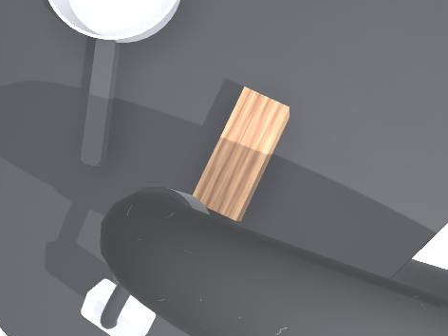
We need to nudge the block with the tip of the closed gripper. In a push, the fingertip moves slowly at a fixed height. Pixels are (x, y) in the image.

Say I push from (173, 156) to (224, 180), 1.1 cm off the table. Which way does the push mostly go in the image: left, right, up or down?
right

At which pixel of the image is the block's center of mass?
(242, 156)

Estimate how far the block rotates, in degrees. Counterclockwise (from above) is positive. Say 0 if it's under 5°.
25
